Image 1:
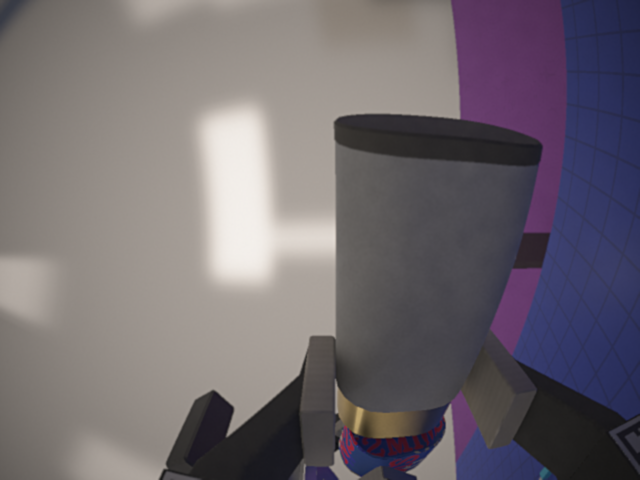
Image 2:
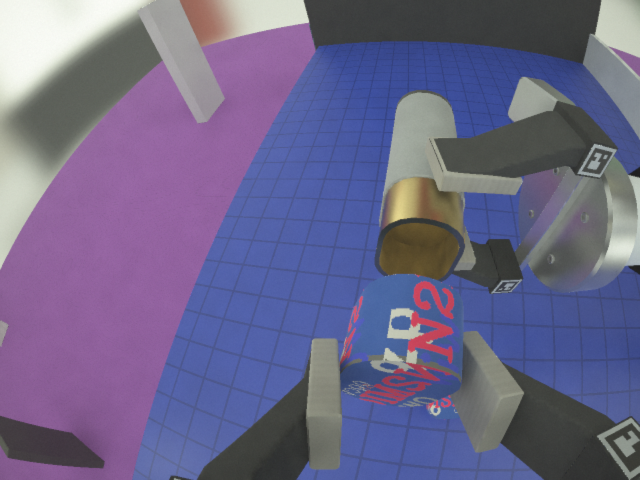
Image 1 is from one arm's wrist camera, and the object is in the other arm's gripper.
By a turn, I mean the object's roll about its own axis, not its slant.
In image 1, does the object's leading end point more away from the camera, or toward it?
toward
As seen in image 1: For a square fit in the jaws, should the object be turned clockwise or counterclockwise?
clockwise
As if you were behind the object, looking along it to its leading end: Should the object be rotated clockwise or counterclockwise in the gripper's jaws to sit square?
counterclockwise
